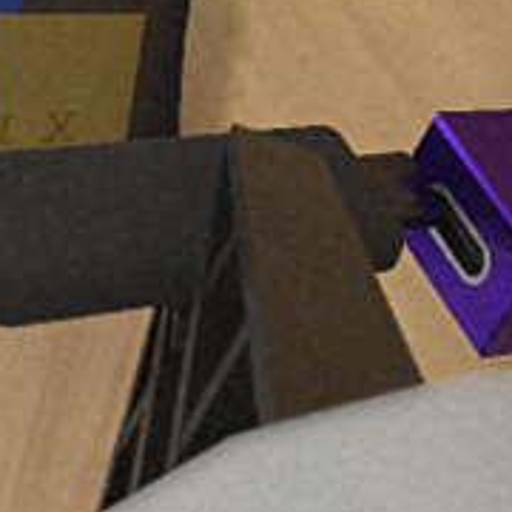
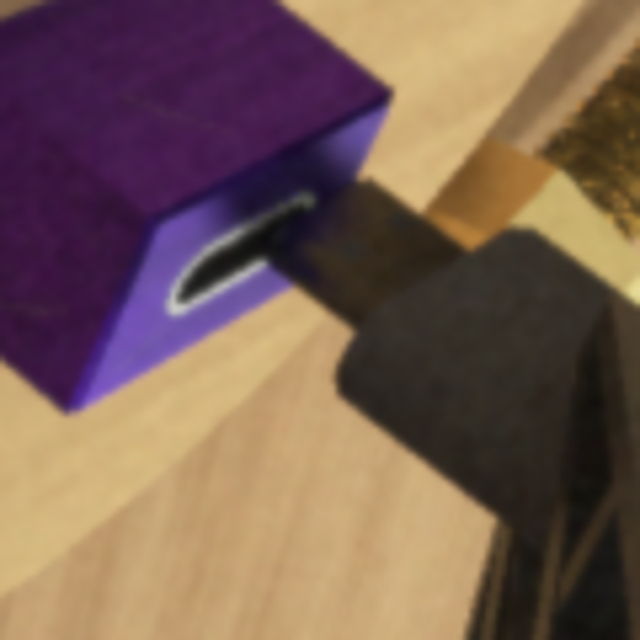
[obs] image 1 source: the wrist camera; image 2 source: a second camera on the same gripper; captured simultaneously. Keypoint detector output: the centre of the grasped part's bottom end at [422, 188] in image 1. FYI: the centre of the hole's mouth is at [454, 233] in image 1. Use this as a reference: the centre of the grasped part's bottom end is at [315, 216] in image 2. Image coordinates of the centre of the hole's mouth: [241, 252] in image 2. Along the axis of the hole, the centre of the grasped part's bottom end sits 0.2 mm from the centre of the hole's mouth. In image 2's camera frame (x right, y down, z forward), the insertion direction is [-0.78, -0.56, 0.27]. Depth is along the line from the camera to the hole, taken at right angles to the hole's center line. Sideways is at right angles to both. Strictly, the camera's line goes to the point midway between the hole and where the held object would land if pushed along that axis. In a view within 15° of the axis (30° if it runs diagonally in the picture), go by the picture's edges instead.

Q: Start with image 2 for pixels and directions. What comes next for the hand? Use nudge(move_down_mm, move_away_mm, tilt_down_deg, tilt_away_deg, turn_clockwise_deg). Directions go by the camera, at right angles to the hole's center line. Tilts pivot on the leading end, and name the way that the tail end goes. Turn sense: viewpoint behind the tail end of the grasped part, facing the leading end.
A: nudge(3.3, -4.1, 2, 2, 0)
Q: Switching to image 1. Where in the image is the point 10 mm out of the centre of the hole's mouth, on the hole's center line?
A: [363, 242]
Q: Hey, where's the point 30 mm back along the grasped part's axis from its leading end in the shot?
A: [121, 223]
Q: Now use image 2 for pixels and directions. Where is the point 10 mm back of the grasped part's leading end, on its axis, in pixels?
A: [480, 340]
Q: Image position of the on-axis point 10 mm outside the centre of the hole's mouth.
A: [408, 387]
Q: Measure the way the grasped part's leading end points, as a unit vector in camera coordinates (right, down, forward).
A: [-0.80, -0.53, 0.29]
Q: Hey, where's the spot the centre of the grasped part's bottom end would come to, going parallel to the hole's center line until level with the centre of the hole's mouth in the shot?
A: [311, 214]
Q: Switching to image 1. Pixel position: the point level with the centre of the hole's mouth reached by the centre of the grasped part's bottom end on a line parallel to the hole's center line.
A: [424, 188]
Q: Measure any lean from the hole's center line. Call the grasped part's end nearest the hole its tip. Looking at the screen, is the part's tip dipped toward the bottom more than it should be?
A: No
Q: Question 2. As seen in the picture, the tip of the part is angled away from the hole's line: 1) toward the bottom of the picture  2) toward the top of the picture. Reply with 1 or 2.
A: 2
